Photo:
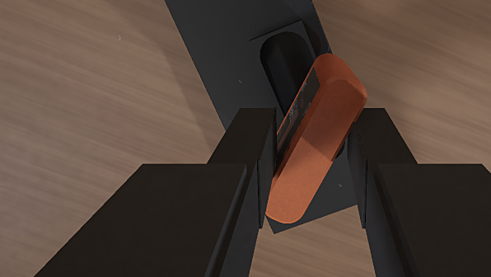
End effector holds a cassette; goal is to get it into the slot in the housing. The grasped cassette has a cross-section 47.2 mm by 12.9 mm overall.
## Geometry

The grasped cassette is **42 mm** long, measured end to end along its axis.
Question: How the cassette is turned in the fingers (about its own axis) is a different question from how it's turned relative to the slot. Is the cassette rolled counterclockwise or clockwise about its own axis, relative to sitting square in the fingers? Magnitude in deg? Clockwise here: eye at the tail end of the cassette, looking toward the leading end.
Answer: Clockwise, 28 deg

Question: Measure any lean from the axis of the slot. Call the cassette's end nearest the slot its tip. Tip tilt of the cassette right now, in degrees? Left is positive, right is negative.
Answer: +3°

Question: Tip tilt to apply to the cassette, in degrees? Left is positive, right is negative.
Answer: -3°

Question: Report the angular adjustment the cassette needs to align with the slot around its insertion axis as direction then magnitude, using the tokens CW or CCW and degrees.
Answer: CCW 49

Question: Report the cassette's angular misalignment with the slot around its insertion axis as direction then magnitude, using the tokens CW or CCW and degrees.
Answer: CW 49

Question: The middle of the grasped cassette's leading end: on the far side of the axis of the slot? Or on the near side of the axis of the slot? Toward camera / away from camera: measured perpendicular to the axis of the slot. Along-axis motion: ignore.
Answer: Far side

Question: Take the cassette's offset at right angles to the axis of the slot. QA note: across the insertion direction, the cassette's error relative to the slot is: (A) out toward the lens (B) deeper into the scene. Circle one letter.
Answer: B

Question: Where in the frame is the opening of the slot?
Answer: (303, 100)

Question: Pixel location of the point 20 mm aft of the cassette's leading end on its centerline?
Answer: (309, 129)

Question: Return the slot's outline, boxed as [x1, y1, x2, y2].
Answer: [259, 32, 344, 163]

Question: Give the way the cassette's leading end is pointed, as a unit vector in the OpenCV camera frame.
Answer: [-0.06, -0.24, 0.97]

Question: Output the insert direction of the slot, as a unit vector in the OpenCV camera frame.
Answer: [0.00, -0.25, 0.97]

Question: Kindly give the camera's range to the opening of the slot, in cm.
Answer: 16.5 cm

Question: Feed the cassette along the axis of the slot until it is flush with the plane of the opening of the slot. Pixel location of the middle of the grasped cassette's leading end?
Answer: (306, 111)
